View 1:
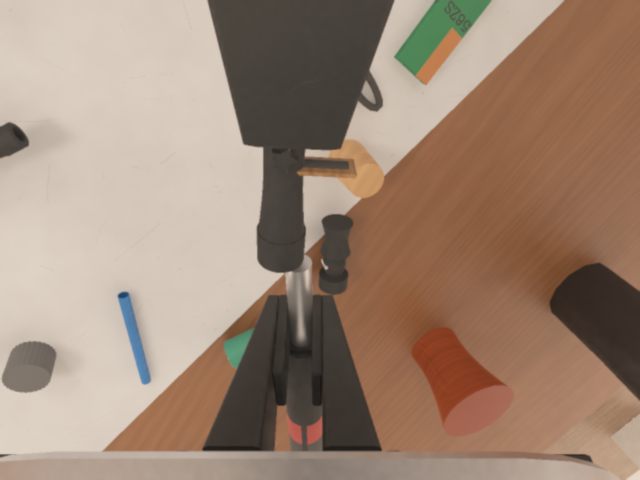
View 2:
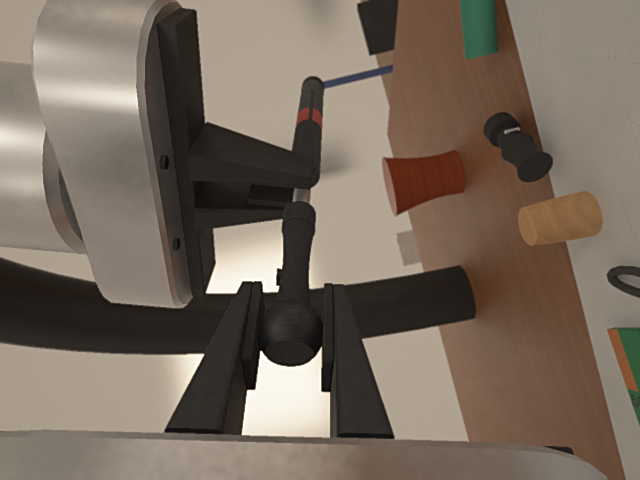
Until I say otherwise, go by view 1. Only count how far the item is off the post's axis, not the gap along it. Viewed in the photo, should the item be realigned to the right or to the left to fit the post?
Right
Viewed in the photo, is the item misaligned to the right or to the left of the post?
Left
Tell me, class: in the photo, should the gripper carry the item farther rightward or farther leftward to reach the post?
It should carry it farther rightward.
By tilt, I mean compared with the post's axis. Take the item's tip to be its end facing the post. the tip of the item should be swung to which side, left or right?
right
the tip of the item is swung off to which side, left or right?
left
